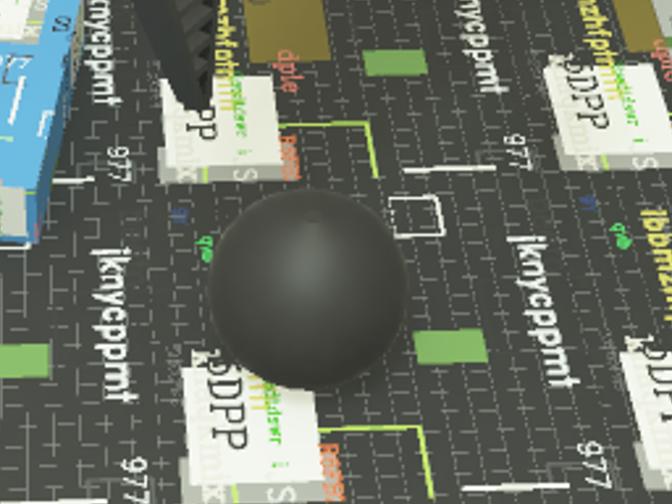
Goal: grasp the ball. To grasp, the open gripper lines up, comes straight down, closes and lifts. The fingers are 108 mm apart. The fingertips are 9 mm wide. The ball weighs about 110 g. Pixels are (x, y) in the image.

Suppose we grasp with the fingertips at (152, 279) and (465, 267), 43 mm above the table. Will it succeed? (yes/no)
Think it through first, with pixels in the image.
Way in: clear.
The fingers overlap it by 26 mm from their tips.
Width at the pads: 67 mm
Once gripped, the pads press on it about 10° from head-on.
Weight: about 110 g
Center of mass: (307, 289), 1 mm horizontally from the middle of where it's gripped
The pads can hold that.
Answer: yes
